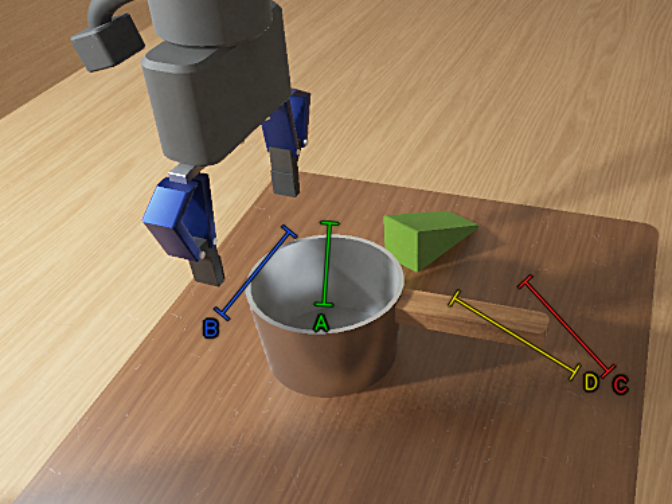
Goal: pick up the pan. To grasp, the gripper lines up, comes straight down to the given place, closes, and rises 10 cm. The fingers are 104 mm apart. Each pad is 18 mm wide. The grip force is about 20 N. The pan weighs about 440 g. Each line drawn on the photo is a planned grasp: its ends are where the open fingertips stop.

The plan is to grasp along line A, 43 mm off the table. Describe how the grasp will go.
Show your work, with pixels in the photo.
Open fingertips: [329, 223] and [323, 304]
Way in: clear.
The fingers overlap it by 25 mm from their tips.
Width at the pads: 6 mm
Once gripped, the pads press on it about 15° from head-on.
Weight: about 440 g
Center of mass: [338, 324], 55 mm horizontally from the middle of where it's gripped
The pads can hold that.
Answer: It's held firmly, and lifts cleanly.
